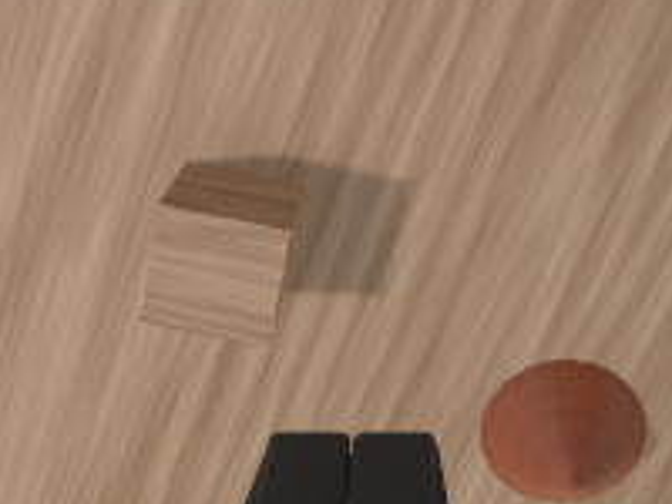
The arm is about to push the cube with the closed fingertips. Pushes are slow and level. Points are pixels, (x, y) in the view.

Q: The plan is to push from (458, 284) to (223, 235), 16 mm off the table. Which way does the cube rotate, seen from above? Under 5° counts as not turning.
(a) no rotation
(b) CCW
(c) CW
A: b
